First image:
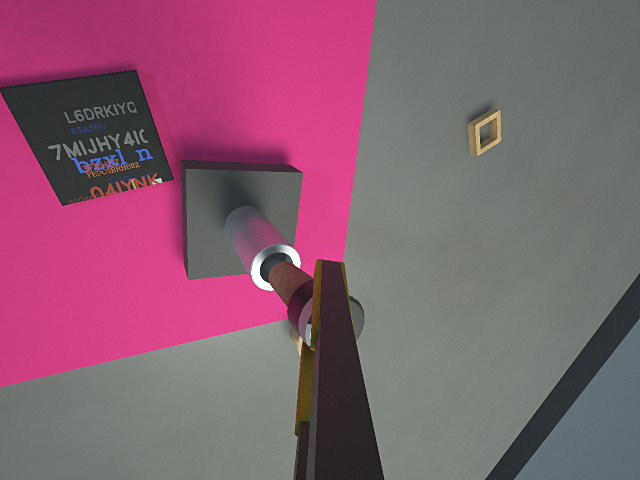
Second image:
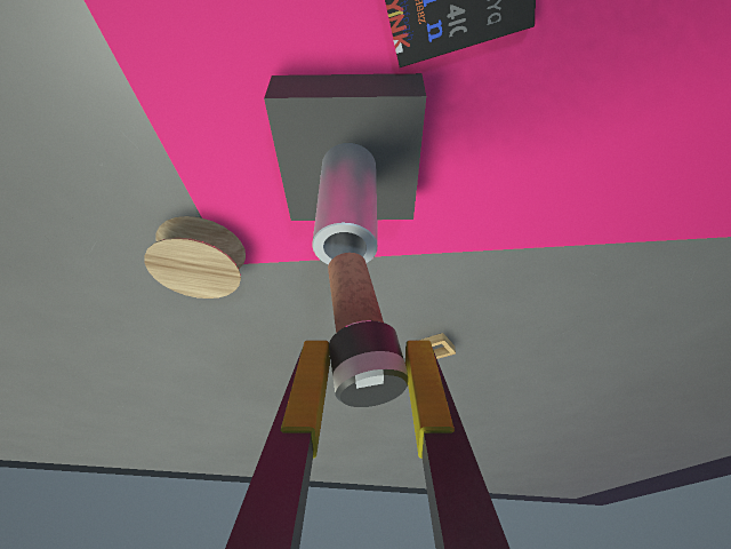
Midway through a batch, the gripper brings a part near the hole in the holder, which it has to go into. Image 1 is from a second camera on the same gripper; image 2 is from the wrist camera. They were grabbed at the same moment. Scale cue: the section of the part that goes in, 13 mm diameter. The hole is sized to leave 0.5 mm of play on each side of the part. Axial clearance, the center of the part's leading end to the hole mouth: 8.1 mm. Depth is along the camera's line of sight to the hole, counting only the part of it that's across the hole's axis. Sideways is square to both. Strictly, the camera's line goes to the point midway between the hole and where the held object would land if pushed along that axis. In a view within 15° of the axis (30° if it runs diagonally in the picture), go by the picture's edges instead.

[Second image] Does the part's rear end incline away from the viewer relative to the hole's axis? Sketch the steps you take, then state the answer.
Leading end at (347, 266)
30 mm back along its center line: (364, 349)
If it were straight, that would be at (343, 352)
The difference has a component of 2.5 px toward the viewer
At about 1.9 px/mm, that's 2.5 / 1.9 = 1.3 mm
Its rear end leans asin(1.3 / 30) = 2° that way, so its leading end points away from the viewer
=> no
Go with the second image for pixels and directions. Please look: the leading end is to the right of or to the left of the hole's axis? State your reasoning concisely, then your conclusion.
Leading end at (347, 266), hole at (345, 248)
Gap along the axis ≈ 8.1 mm
Pushed straight in, it lands at (347, 247)
Its miss has a component of 2.8 px to the right
Scale that way ≈ 3.12 px/mm
Offset = 2.8 / 3.12 = 0.9 mm
=> right
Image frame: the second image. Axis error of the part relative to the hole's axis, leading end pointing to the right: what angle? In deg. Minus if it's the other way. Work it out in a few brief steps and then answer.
Leading end at (347, 266)
30 mm back along its center line: (364, 349)
If it were straight, that would be at (343, 352)
The difference has a component of 20.9 px to the right
At about 3.84 px/mm, that's 20.9 / 3.84 = 5.4 mm
Its rear end leans asin(5.4 / 30) = 10° that way, so its leading end points to the left
=> -10
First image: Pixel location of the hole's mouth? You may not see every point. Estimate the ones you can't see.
(276, 268)
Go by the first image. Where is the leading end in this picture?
(283, 276)
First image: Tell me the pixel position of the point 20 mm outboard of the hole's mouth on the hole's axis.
(296, 295)
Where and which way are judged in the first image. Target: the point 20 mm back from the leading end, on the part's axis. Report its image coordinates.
(305, 296)
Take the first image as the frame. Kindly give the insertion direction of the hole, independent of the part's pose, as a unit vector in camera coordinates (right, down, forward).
[-0.45, -0.44, 0.78]
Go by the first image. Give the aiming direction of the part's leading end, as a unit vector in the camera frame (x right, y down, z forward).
[-0.44, -0.27, 0.86]
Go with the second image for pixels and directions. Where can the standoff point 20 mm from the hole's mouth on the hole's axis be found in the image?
(342, 297)
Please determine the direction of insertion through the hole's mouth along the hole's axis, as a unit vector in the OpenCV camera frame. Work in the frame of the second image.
[0.00, -0.79, 0.62]
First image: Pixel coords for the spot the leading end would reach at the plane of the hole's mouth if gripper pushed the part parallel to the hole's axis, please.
(276, 266)
